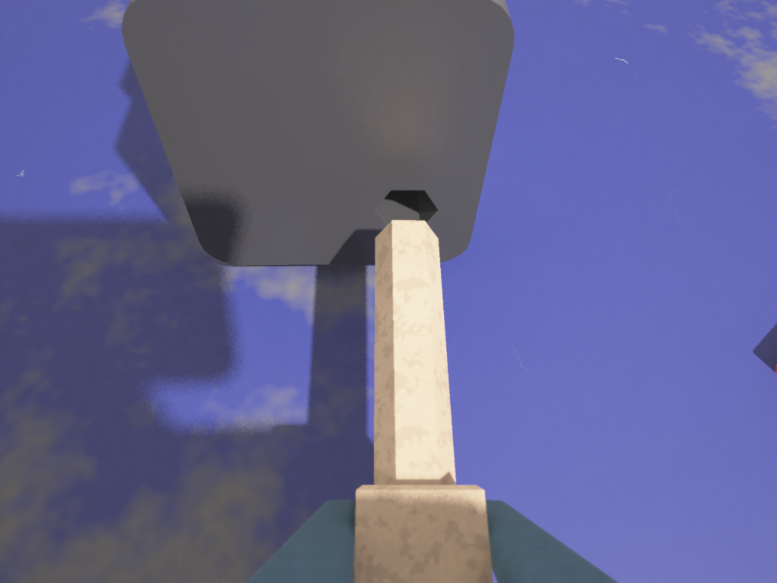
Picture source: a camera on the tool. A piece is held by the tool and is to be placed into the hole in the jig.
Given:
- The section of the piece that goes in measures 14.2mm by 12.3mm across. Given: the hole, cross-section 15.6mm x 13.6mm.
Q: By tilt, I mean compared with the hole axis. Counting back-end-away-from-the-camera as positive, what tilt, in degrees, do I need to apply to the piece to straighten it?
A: -1.8 degrees
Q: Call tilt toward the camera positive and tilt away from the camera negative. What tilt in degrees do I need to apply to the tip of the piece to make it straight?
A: -1.8°
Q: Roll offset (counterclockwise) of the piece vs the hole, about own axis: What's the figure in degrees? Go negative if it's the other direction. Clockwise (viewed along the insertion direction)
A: -0.3
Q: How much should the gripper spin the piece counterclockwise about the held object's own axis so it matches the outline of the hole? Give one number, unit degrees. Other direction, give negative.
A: 0.3
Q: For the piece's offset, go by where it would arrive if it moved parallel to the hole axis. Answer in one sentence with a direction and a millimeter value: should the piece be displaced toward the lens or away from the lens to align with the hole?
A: It should be displaced 3 mm away from the lens.
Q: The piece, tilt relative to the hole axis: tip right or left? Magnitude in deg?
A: 1.5° right
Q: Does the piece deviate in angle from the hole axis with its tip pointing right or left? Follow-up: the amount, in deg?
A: 1.5° right
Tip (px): (406, 237)
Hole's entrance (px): (406, 210)
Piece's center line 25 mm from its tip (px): (409, 334)
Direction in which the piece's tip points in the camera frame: [-0.01, -0.84, 0.55]
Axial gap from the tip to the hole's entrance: 11 mm
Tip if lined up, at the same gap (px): (408, 246)
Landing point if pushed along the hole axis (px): (404, 200)
